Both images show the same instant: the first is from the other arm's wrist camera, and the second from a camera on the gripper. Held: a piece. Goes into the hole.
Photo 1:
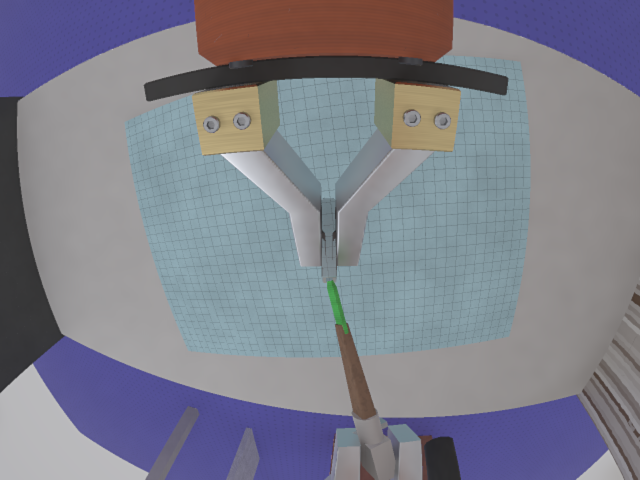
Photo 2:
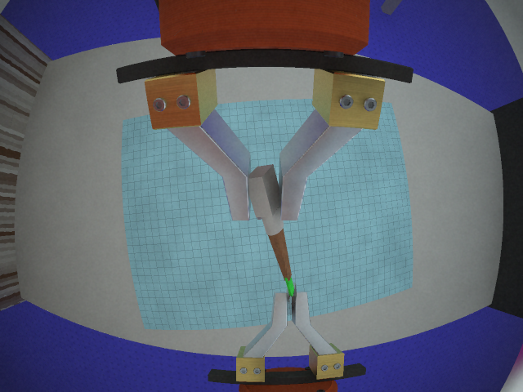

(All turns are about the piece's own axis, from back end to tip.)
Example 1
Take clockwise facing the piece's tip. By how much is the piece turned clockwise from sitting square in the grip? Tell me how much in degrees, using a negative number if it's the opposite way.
-19
